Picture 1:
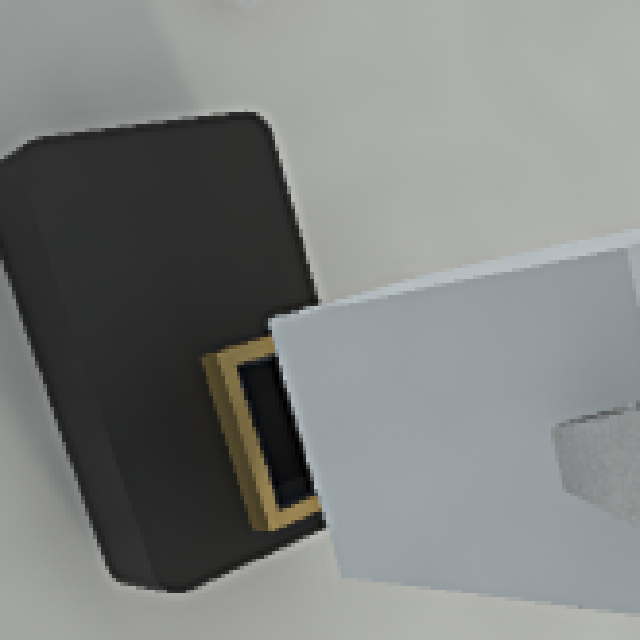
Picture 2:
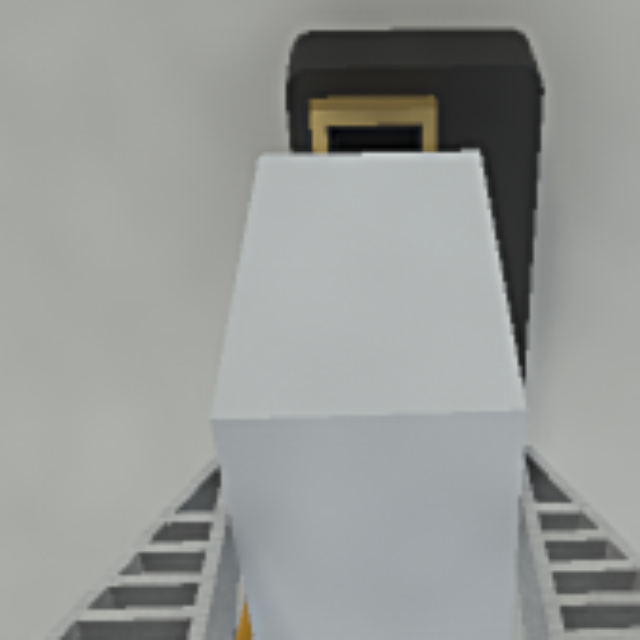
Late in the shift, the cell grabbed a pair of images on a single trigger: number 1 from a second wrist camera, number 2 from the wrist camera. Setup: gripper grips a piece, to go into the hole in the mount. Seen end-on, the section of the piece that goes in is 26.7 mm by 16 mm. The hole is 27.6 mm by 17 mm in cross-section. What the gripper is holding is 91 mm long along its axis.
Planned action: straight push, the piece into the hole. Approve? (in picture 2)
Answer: Yes. It's lined up and straight, so push it straight in.
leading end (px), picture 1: (331, 421)
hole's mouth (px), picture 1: (297, 424)
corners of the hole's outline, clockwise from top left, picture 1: (240, 368), (312, 346), (348, 476), (281, 505)
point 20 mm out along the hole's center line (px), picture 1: (357, 421)
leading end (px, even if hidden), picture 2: (375, 221)
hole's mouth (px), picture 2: (377, 194)
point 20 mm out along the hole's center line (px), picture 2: (378, 242)
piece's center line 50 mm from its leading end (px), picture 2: (376, 367)
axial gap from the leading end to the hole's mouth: 11 mm
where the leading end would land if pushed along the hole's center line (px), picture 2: (375, 195)
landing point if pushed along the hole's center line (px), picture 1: (298, 423)
